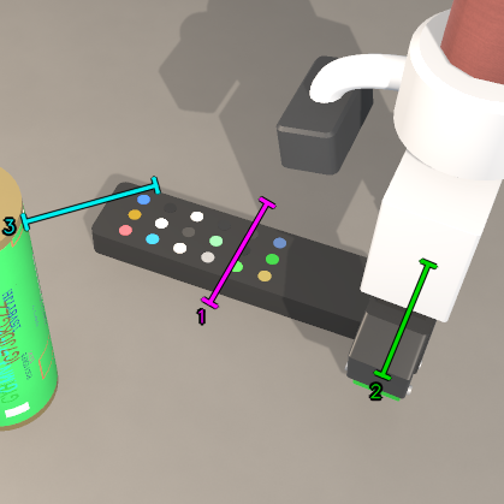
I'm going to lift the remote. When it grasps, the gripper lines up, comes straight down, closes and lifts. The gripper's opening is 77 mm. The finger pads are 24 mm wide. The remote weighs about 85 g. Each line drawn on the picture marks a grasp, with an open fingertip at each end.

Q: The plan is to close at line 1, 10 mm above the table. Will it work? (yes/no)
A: yes
